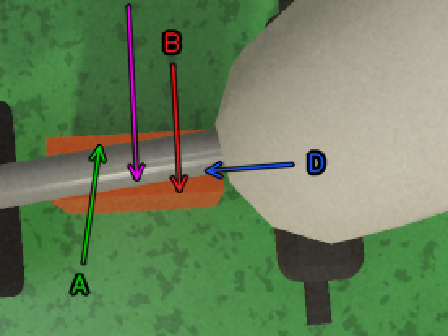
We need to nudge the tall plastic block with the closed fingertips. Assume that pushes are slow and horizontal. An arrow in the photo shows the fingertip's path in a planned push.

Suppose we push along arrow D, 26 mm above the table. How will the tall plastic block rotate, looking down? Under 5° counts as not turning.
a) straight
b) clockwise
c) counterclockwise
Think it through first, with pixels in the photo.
The push goes from [292, 164] to [207, 171].
In the photo, it goes mostly left.
The center of mass is at [138, 175]. Projected to the push's height, it's at [140, 180].
The push's line passes through the center of mass.
Pushing left, through the center of mass, slides it with almost no turn.
Answer: a
